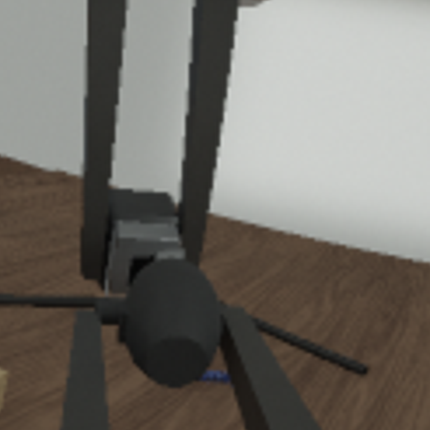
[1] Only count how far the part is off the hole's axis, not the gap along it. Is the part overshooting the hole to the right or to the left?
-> right
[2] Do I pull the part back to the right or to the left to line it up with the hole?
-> left
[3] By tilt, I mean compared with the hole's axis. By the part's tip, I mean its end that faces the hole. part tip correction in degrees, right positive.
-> -4.1
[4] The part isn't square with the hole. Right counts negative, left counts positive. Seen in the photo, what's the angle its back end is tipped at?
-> 4.1°
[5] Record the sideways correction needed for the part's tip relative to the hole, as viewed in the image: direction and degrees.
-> Left, 4.1°
